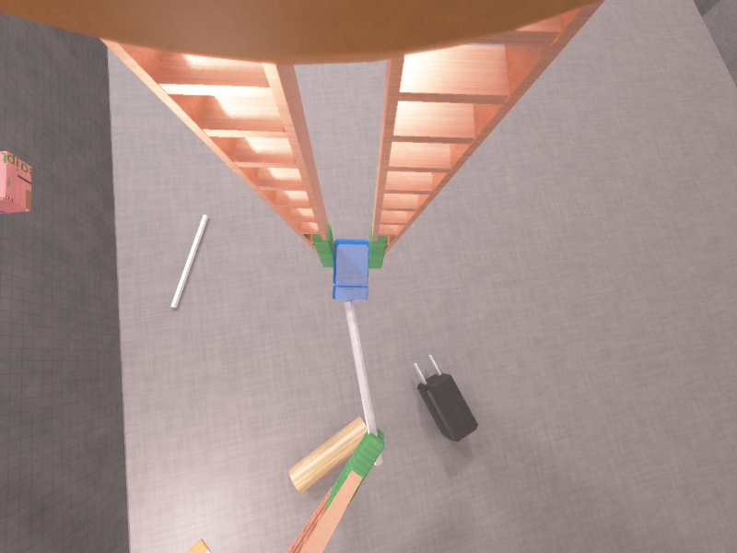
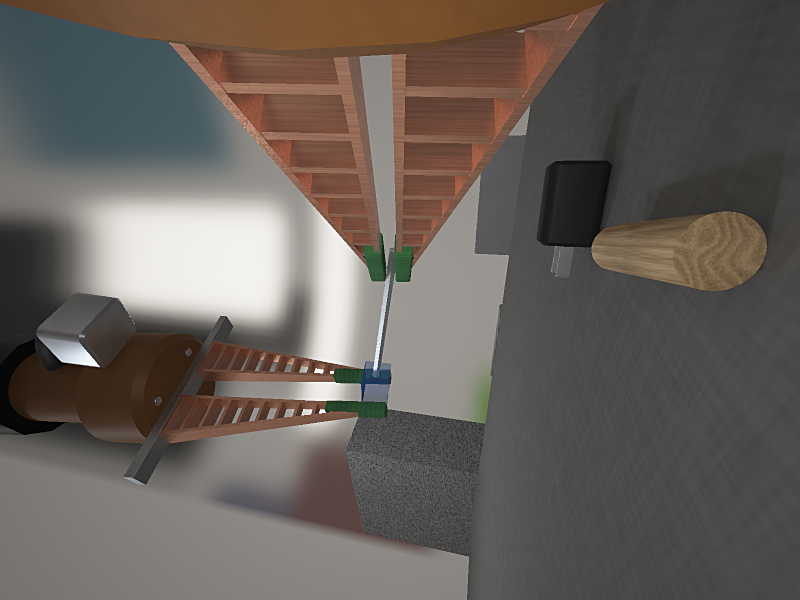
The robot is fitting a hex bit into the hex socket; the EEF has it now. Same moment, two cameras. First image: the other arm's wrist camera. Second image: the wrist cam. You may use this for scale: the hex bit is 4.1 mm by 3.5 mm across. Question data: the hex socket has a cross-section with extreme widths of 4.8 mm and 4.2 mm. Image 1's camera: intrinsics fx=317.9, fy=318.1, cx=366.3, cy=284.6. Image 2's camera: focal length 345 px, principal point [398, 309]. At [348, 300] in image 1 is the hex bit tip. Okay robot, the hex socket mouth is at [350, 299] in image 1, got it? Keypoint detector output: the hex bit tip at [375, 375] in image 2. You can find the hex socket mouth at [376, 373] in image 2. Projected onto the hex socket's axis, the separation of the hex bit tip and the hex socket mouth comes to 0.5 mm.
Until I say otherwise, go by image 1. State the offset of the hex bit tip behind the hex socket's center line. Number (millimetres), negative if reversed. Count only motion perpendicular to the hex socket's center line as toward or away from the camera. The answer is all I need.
0
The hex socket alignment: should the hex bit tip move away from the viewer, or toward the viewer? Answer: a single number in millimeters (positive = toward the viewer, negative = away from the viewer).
0
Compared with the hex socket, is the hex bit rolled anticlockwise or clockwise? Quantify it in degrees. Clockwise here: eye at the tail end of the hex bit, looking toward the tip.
Can't tell exactly from this view: probably between 20 degrees clockwise and 12 degrees anticlockwise. I'd look again from closer, or from another side.
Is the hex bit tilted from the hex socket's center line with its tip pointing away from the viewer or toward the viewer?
toward
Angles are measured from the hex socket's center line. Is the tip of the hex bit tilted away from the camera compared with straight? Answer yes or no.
no
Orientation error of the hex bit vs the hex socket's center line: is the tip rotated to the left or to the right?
left
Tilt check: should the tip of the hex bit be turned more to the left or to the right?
right
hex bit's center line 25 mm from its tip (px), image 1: [358, 355]
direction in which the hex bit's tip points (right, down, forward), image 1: [-0.18, -0.98, 0.01]
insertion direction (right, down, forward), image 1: [0.02, -1.00, 0.07]
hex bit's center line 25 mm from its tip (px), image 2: [381, 339]
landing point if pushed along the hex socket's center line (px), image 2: [375, 375]
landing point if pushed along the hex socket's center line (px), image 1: [348, 299]
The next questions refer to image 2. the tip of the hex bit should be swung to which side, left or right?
right
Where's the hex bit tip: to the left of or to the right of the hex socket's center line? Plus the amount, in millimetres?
0 mm
